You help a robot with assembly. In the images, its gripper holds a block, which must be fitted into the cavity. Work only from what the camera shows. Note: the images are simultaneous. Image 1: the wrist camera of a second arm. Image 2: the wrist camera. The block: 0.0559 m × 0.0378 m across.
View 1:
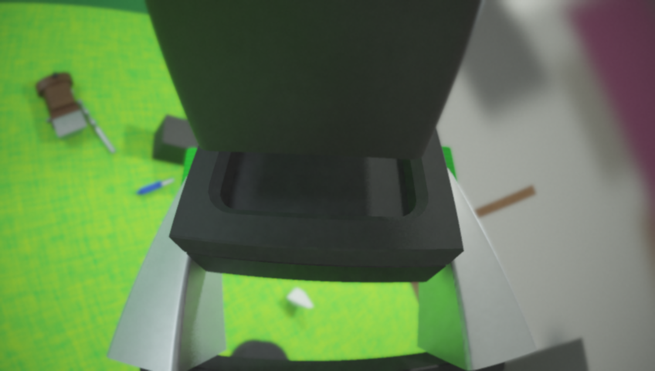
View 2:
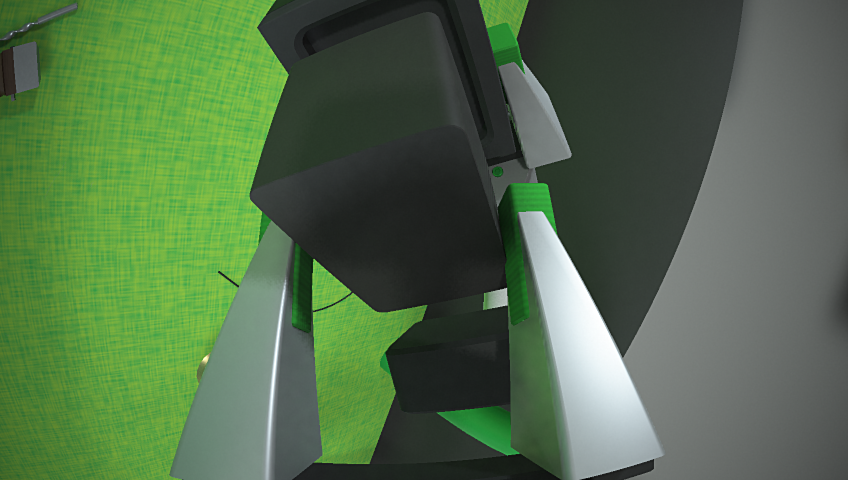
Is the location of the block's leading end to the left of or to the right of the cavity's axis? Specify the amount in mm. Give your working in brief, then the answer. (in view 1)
Leading end at (318, 55), cavity at (323, 103)
Gap along the axis ≈ 13.6 mm
Pushed straight in, it lands at (318, 102)
Its miss has a component of 5.2 px to the left
Scale that way ≈ 4.04 px/mm
Offset = 5.2 / 4.04 = 1.3 mm
Answer: Left, 1.3 mm

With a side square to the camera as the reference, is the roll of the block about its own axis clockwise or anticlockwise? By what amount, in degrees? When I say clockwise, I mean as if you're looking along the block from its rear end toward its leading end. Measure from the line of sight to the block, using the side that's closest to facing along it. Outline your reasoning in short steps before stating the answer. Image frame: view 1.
Across its leading end, its midline runs from (234, 56) to (404, 62)
Square to the camera, that would run from (233, 58) to (403, 59)
So it's rolled about 3° clockwise
Answer: Clockwise, 3°

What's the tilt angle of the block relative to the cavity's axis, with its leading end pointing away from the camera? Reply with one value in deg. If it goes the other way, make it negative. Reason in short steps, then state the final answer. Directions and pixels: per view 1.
If it were straight, the block would be seen about 58° from end-on
It's seen about 58° from end-on
Its rear end leans 58 - 58 = 0°
Answer: 0

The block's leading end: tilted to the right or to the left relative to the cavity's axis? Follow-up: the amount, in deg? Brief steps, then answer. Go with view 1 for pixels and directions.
Leading end at (318, 55)
10 mm back along its center line: (319, 14)
If it were straight, that would be at (319, 14)
The difference has a component of 0.0 px to the left
At about 5.07 px/mm, that's 0.0 / 5.07 = 0.0 mm
Its rear end leans asin(0.0 / 10) = 0° that way
Answer: 0°

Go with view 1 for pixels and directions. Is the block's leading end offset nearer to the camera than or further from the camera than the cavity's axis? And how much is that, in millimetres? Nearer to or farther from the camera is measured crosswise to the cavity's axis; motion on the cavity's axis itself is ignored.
Further, 0.5 mm

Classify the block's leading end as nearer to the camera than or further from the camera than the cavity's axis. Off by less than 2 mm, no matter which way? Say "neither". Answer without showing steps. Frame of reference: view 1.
neither

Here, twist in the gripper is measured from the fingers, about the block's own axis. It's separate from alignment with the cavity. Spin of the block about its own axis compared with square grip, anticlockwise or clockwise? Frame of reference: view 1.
Anticlockwise
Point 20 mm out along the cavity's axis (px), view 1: (325, 31)
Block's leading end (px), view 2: (400, 121)
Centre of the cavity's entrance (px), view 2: (404, 93)
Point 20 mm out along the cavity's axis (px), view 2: (406, 136)
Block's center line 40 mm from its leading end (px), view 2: (405, 247)
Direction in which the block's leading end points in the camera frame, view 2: [-0.07, -0.82, 0.57]
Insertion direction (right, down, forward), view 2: [-0.07, -0.82, 0.57]
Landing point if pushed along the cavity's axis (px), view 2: (399, 93)
